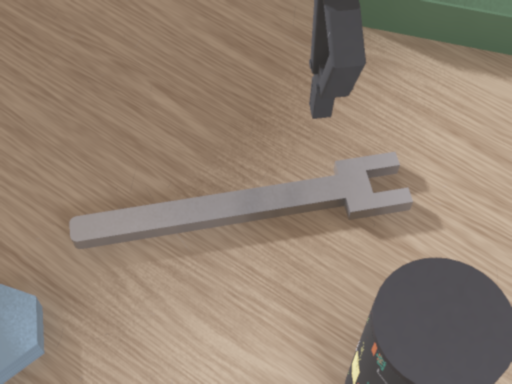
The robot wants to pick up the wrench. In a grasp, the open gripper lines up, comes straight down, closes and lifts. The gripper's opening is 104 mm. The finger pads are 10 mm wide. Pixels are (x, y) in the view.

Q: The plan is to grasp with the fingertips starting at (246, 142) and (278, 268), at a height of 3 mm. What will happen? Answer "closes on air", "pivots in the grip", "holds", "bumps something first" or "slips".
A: holds
